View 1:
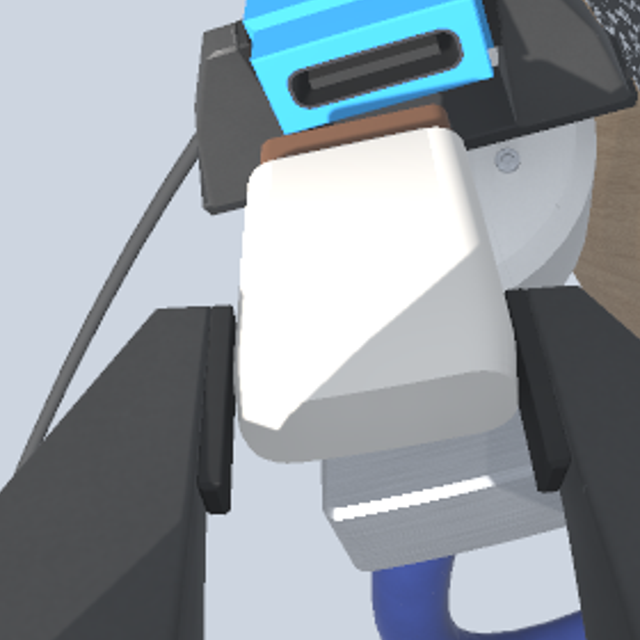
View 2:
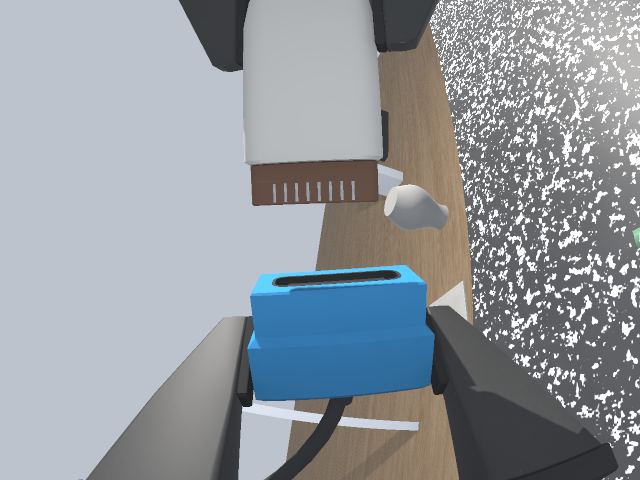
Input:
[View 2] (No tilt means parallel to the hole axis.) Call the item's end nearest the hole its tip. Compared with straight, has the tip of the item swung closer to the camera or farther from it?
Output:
closer
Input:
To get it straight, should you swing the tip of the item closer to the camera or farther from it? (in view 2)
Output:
farther
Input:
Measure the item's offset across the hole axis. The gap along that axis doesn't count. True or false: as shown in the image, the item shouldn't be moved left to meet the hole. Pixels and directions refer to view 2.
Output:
True
